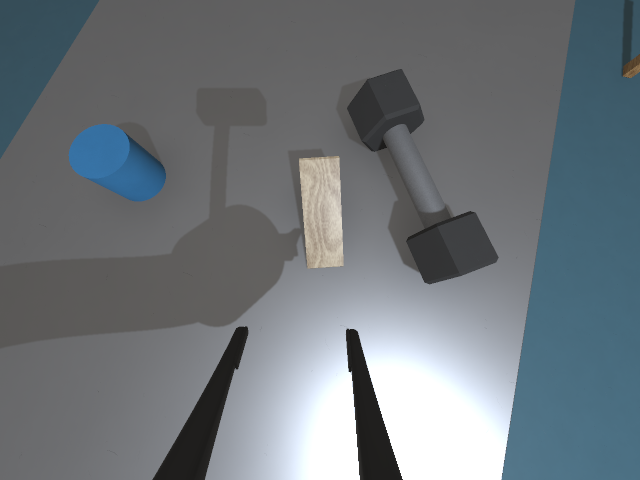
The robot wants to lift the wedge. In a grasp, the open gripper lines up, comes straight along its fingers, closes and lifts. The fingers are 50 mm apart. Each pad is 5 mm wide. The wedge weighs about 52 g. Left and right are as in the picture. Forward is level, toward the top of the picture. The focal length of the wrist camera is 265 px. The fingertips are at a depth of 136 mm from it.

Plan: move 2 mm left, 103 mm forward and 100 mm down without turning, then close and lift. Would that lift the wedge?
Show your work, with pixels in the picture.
Open fingertips: (280, 204) and (332, 205)
Their height above the table: 18 mm
Way in: a finger hits the wedge at (332, 214).
Answer: No

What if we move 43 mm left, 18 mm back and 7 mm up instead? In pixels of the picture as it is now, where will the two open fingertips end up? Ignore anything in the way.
(151, 370) and (257, 373)

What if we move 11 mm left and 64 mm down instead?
(256, 318) and (323, 320)

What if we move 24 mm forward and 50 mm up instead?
(213, 273) and (358, 276)

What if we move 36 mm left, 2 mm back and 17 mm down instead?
(192, 328) and (279, 330)
